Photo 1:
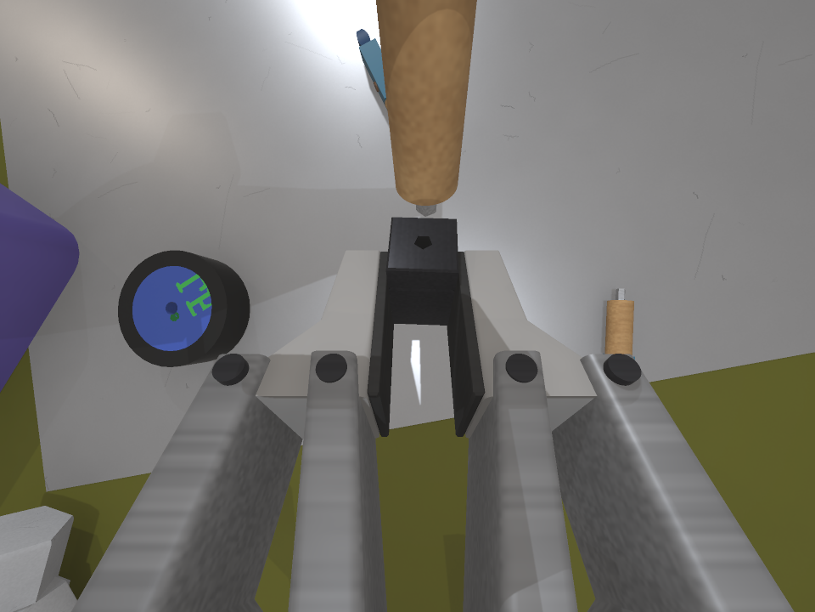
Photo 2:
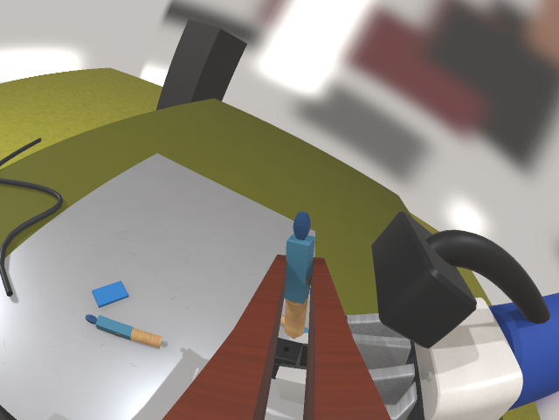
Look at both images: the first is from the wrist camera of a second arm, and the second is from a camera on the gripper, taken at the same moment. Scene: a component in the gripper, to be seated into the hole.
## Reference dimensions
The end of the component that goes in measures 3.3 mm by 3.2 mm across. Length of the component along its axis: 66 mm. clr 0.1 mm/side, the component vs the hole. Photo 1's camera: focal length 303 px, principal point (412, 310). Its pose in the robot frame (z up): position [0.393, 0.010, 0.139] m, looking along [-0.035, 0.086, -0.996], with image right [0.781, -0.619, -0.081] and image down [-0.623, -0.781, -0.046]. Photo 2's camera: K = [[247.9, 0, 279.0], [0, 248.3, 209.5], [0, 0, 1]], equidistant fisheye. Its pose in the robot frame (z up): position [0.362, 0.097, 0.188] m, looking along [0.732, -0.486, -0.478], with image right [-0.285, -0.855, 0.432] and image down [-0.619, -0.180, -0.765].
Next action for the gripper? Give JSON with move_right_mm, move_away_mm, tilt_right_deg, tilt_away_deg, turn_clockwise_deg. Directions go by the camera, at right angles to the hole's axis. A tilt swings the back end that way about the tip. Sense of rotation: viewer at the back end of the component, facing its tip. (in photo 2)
{"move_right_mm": -2.9, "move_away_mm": 0.3, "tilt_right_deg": 1, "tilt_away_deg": 2, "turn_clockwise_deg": -6}

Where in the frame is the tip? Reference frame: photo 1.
(426, 210)

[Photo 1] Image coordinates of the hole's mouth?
(423, 242)

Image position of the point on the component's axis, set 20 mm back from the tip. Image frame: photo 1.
(426, 64)

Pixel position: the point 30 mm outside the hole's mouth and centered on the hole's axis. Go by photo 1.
(429, 61)

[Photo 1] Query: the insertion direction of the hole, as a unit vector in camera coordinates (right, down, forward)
[0.01, 0.48, 0.87]

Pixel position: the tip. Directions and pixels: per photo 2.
(293, 336)

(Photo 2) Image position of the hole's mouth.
(286, 349)

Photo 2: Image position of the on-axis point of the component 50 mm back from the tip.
(300, 252)

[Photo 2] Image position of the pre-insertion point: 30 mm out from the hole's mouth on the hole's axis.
(289, 308)

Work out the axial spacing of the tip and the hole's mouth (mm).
11 mm

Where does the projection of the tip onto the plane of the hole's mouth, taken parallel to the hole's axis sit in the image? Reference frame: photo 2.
(292, 350)

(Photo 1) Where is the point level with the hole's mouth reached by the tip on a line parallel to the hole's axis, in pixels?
(424, 253)
